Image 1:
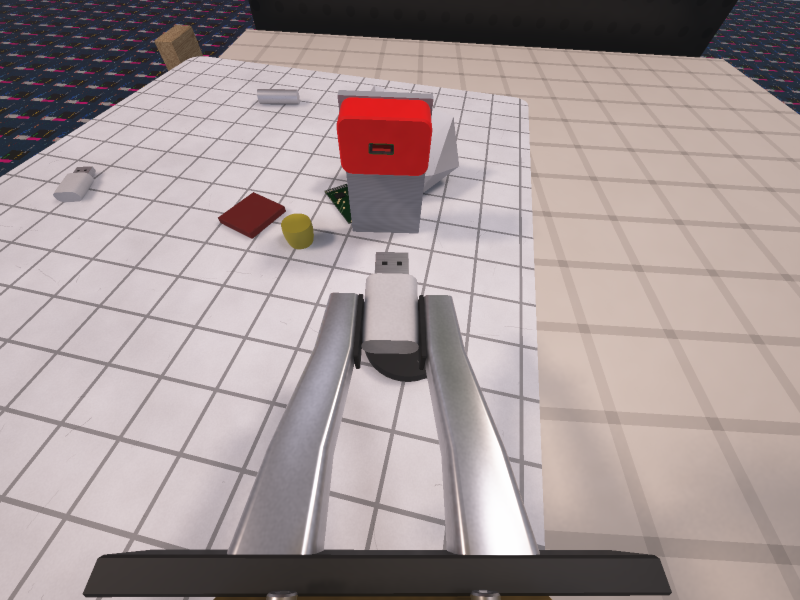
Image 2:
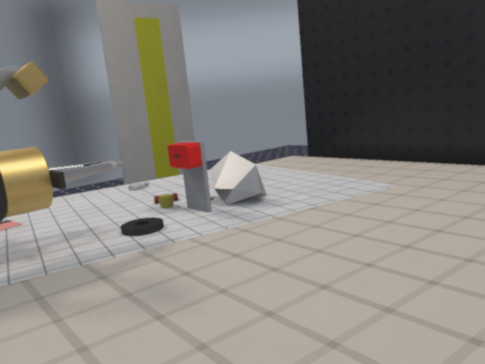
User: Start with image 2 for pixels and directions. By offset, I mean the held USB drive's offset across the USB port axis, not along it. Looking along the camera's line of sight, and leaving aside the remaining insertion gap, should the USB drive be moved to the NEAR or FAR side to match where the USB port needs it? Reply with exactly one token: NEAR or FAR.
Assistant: FAR
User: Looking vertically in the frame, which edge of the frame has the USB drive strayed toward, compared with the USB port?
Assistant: The top edge
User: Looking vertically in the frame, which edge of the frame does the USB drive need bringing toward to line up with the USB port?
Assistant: The bottom edge
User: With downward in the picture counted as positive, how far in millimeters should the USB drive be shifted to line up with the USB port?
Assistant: +3.9 mm
